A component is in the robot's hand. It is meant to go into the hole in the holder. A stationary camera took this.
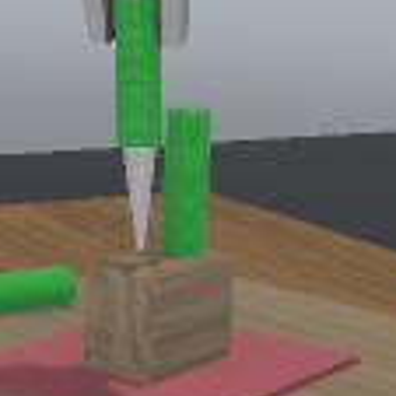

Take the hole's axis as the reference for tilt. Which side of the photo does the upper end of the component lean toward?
The left.
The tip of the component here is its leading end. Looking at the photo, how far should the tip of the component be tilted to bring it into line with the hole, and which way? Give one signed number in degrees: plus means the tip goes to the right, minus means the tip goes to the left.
-3°
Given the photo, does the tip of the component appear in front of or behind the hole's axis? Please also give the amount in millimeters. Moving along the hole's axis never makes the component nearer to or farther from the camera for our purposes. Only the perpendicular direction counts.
Unclear from this view: probably between 9 mm in front and 14 mm behind. I'd look again from closer, or from another side.
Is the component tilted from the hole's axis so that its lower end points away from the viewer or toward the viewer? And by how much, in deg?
toward, 2°
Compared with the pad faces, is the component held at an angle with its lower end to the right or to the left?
right
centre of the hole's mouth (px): (144, 264)
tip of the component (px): (140, 249)
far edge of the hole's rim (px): (144, 260)
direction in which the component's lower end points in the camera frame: [0.02, 0.98, 0.18]
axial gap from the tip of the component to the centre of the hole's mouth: 6 mm
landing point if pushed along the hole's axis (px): (140, 265)
